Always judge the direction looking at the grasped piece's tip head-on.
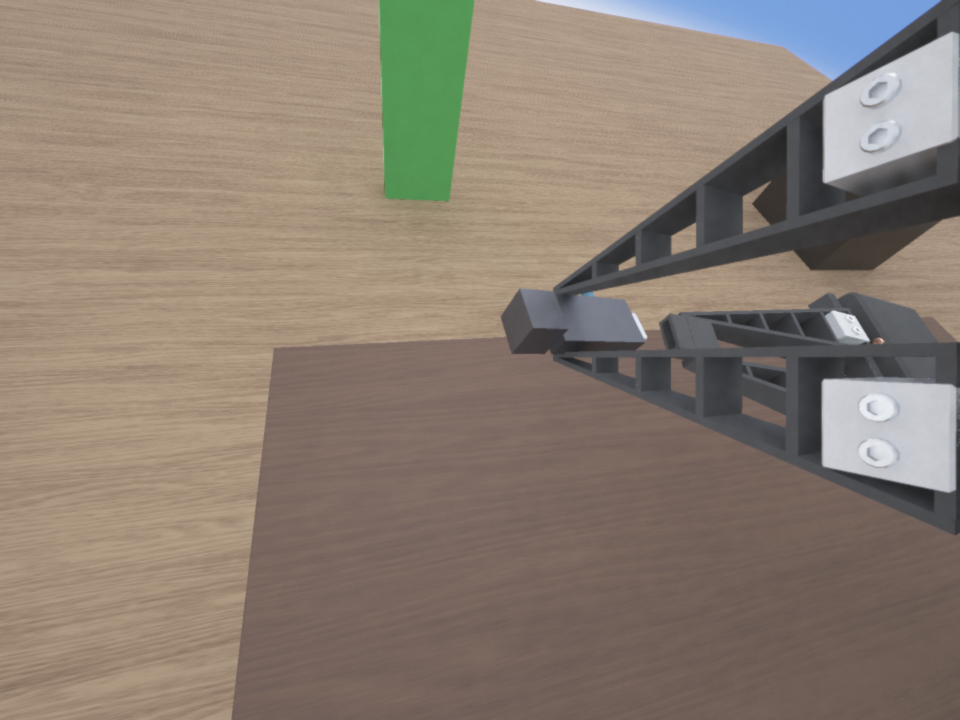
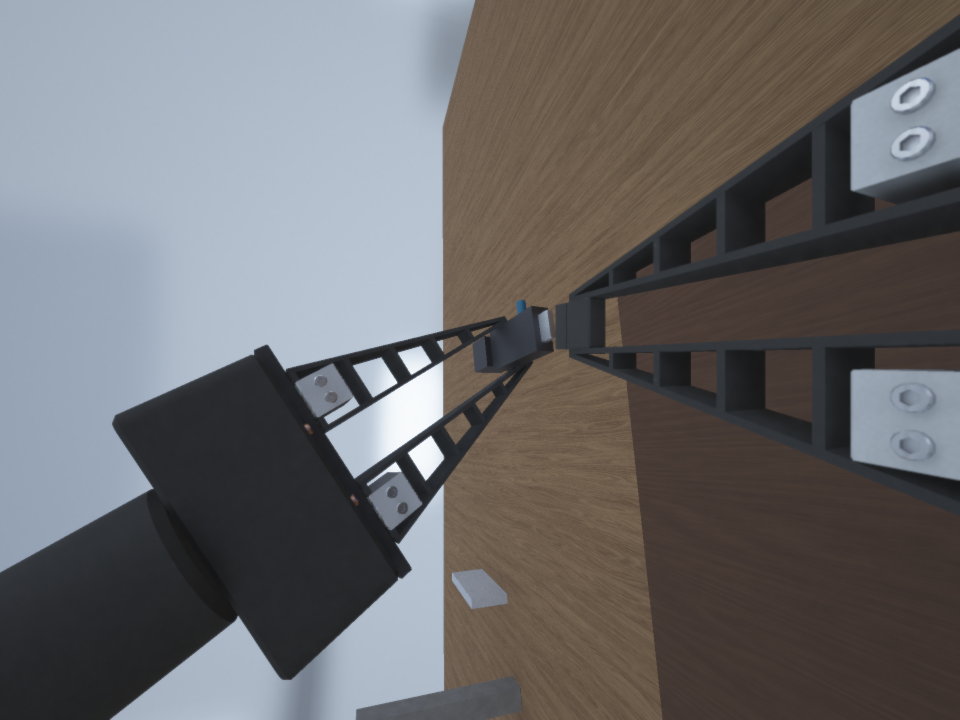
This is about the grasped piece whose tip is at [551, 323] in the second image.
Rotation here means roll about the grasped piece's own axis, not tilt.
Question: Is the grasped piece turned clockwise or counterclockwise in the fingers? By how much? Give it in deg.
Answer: 31 degrees clockwise
